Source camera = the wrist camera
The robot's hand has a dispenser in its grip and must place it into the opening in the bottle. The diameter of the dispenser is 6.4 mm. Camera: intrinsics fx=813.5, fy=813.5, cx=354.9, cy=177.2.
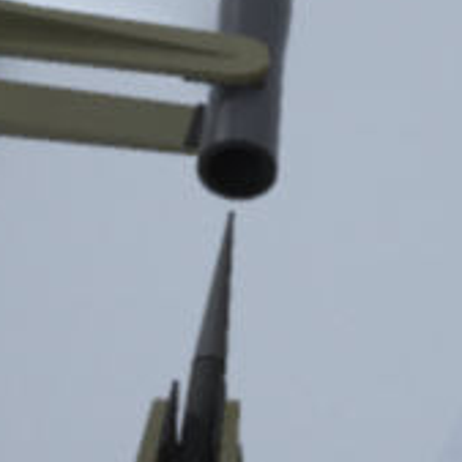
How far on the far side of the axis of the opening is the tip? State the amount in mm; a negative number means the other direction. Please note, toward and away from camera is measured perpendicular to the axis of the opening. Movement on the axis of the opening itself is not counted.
5.8
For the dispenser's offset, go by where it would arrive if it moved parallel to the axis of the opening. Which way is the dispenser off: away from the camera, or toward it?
away
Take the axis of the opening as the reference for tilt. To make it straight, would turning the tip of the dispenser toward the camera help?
No
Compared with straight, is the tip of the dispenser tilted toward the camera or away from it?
The tip is tilted 4° toward the camera.
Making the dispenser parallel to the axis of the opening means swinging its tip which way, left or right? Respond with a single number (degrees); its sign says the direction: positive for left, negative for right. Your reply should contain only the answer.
1
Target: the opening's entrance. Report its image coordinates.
(237, 171)
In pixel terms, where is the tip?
(231, 213)
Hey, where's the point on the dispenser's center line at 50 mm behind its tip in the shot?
(199, 428)
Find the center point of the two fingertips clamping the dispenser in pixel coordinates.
(198, 423)
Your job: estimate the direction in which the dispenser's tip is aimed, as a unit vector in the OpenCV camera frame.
[0.00, -0.70, 0.71]
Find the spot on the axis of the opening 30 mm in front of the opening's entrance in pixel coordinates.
(225, 274)
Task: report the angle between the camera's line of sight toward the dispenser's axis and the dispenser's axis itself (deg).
48 degrees
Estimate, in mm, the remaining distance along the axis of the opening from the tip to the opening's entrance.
7.2 mm
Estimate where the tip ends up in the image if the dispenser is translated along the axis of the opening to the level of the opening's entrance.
(234, 190)
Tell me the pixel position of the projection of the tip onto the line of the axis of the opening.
(234, 193)
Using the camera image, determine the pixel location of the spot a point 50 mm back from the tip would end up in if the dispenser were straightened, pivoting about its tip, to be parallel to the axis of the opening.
(208, 418)
